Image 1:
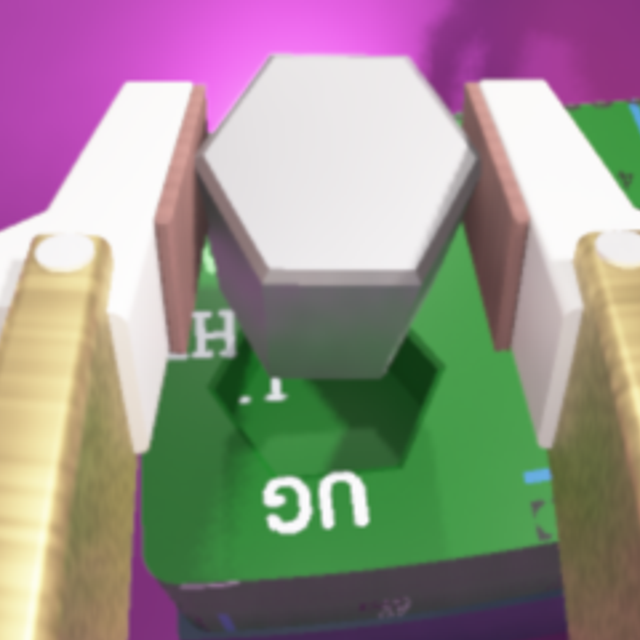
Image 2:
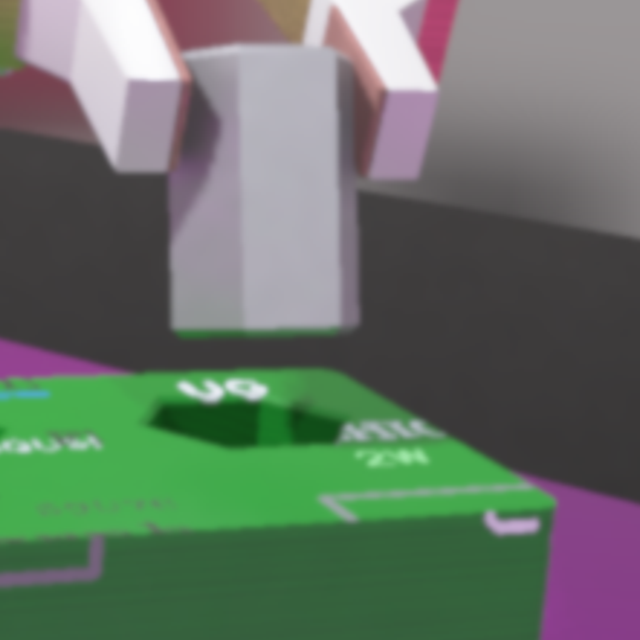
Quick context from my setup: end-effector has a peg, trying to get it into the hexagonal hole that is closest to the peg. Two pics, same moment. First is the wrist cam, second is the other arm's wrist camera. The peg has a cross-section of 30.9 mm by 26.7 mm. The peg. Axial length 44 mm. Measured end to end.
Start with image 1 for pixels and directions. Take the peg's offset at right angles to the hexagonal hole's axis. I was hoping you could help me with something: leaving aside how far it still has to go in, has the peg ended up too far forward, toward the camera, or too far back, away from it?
back
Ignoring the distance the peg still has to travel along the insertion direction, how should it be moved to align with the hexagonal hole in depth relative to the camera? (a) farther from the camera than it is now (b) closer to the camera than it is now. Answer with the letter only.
b
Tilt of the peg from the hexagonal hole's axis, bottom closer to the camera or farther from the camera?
Farther
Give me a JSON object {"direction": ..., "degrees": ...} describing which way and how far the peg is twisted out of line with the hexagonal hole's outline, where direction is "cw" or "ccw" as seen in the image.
{"direction": "cw", "degrees": 6}
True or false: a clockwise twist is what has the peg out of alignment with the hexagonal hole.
True
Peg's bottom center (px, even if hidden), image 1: [324, 292]
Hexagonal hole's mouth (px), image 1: [327, 378]
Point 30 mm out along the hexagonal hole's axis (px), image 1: [330, 280]
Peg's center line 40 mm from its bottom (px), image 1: [339, 173]
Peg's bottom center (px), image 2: [267, 334]
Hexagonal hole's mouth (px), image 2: [246, 419]
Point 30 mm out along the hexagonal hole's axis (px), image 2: [258, 237]
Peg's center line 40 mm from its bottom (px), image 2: [261, 78]
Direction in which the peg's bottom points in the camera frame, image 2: [0.02, 1.00, 0.08]
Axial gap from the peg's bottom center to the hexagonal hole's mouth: 15.7 mm
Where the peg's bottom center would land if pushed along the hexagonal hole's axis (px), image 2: [260, 430]
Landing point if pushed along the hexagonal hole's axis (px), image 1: [323, 341]
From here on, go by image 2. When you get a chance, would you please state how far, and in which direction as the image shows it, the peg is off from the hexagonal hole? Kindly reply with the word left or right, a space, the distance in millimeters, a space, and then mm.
right 2.5 mm
